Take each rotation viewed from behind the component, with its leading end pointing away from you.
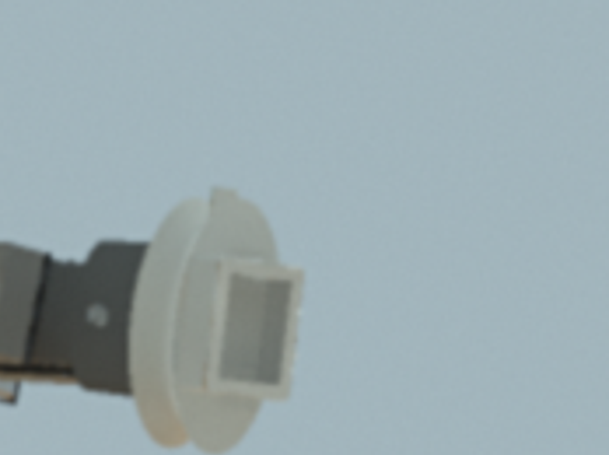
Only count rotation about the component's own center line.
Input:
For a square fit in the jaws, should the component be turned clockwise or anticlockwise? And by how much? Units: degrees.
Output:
Anticlockwise, 7°
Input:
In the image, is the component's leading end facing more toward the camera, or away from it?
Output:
Toward
